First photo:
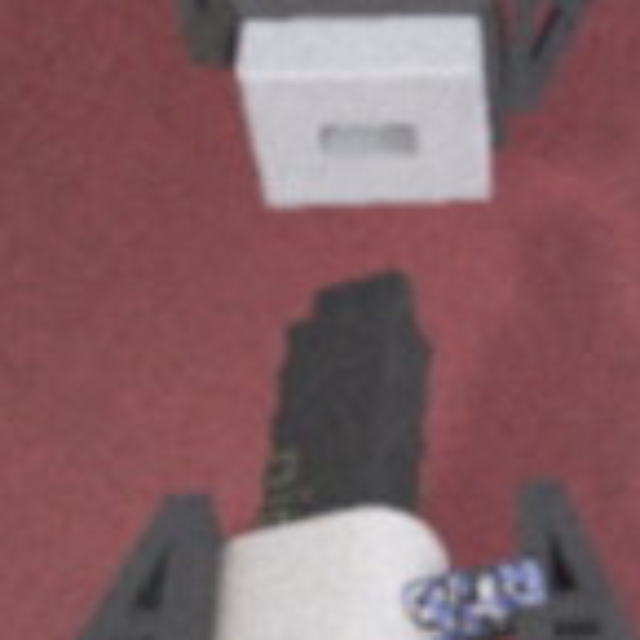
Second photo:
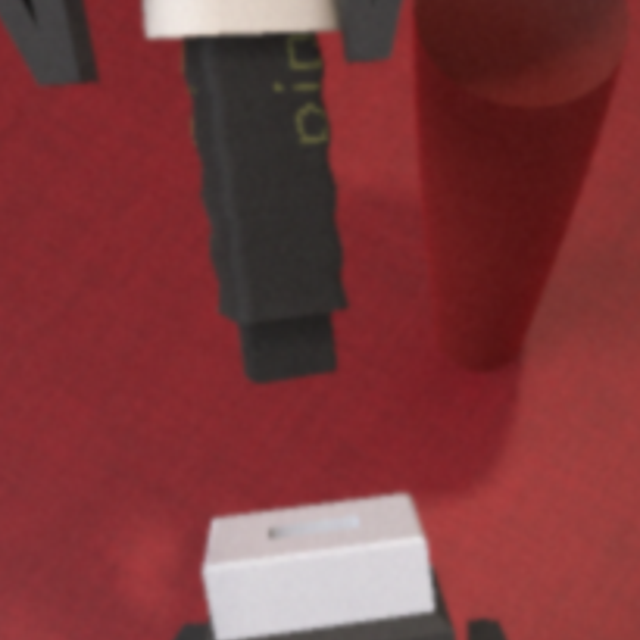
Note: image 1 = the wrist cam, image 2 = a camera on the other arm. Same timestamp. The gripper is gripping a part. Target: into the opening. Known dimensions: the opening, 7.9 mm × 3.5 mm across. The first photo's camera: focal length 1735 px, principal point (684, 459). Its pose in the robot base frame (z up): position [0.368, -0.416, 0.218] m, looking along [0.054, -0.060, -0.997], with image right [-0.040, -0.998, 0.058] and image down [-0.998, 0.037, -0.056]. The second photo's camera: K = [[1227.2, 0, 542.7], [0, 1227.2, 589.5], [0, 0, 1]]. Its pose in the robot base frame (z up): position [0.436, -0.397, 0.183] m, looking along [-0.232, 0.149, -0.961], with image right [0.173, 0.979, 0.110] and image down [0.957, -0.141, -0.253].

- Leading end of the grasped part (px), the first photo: (366, 291)
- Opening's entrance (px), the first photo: (368, 141)
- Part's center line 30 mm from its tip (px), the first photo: (329, 600)
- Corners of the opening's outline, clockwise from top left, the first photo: (315, 126), (415, 123), (419, 156), (321, 159)
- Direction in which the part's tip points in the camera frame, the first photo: [-0.04, -0.75, 0.66]
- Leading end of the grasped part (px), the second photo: (291, 374)
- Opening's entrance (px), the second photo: (313, 527)
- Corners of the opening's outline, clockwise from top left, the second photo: (268, 527), (357, 515), (359, 527), (267, 539)
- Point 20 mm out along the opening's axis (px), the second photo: (278, 297)
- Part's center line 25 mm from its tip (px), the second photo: (253, 64)
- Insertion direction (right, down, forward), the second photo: [0.08, 0.93, 0.37]
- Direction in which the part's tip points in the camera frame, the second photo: [0.04, 0.91, 0.41]
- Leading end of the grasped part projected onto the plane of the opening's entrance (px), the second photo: (313, 513)
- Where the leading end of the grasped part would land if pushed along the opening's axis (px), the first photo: (373, 179)

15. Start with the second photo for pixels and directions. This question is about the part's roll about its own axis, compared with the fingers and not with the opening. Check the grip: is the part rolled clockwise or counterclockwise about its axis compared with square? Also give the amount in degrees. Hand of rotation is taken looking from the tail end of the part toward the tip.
Counterclockwise, 17.9°

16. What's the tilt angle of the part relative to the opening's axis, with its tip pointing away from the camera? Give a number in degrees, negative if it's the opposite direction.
2.8

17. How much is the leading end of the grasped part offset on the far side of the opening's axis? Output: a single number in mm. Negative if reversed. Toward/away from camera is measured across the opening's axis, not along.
4

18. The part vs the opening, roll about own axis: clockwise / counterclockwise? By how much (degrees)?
Counterclockwise, 17.9°

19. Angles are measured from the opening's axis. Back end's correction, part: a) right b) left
b
